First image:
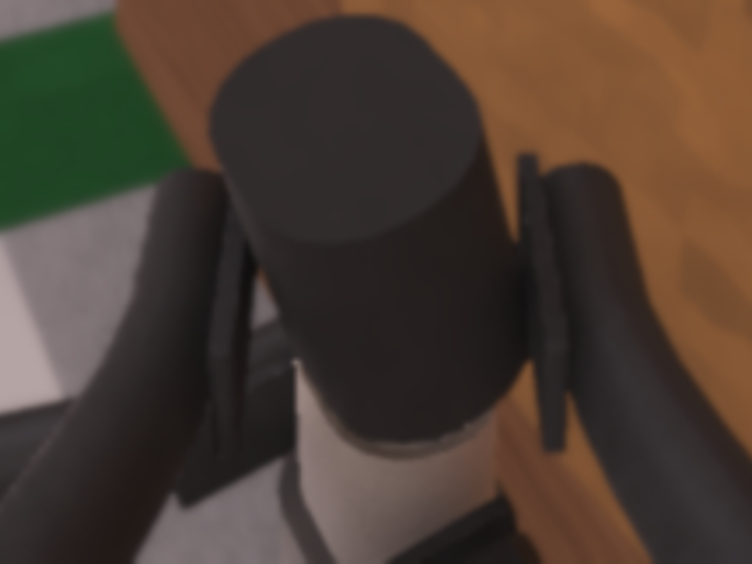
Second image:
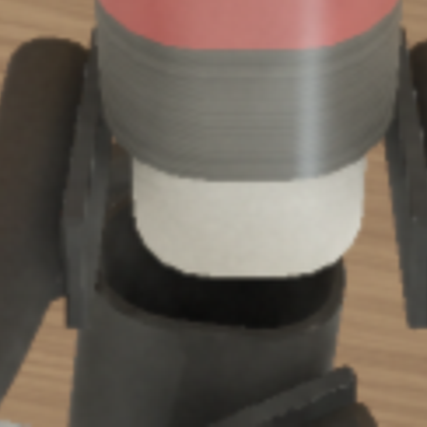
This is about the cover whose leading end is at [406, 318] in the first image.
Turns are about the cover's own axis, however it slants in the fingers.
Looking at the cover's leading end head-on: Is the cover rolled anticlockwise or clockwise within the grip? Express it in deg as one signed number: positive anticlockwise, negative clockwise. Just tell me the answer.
-28.8
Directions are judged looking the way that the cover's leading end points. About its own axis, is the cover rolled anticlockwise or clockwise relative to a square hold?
Anticlockwise
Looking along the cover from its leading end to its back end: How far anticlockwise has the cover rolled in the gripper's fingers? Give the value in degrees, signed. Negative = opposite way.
-28.8
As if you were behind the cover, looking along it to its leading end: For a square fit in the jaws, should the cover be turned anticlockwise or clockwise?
Clockwise
